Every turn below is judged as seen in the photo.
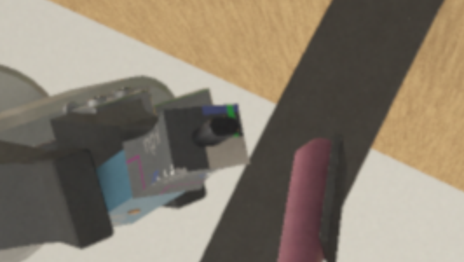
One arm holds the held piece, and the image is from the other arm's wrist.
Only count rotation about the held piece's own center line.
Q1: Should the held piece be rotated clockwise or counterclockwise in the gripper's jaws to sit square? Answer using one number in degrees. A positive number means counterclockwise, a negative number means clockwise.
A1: 12.2

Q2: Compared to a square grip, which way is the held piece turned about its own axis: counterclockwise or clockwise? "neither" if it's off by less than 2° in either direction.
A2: clockwise
